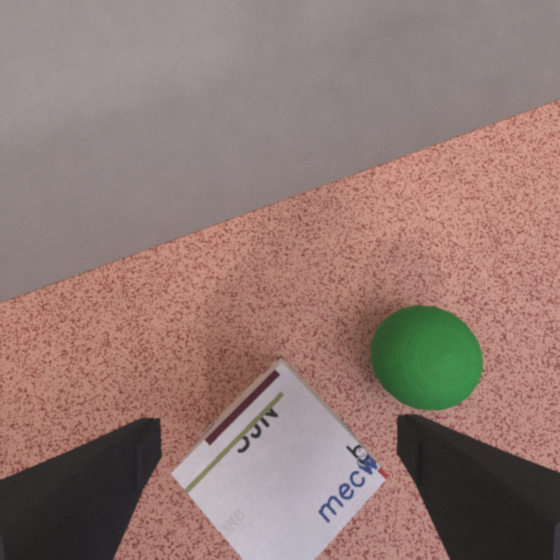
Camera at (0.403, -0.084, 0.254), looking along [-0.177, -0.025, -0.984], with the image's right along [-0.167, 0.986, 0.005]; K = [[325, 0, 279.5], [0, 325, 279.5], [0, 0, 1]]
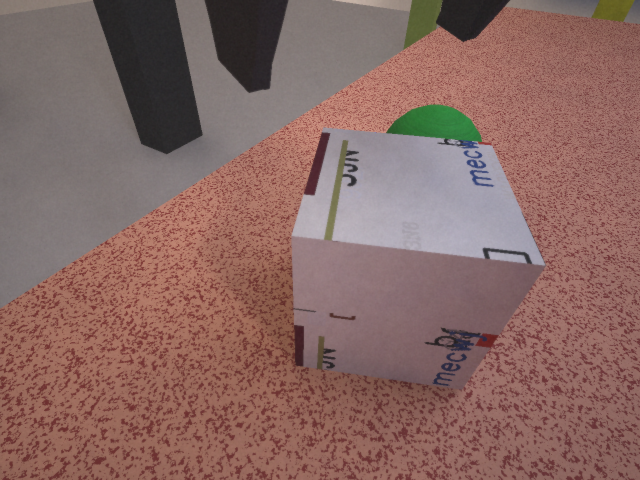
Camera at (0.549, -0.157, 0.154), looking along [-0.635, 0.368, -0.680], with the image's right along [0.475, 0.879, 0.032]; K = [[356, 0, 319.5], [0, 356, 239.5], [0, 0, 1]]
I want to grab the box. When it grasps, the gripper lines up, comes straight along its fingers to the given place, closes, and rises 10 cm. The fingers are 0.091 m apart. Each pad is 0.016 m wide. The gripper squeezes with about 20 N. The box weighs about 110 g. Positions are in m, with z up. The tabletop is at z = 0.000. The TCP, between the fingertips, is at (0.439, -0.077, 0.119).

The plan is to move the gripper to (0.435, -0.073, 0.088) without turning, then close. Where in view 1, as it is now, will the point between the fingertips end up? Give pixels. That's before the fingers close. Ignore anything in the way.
(289, 409)

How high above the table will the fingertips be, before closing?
0.088 m

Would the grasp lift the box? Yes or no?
No

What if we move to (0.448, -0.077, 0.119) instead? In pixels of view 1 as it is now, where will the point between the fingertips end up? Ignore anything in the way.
(275, 461)

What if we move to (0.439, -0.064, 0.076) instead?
(303, 415)

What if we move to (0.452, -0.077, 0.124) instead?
(273, 478)

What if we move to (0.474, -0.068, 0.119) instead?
(286, 540)
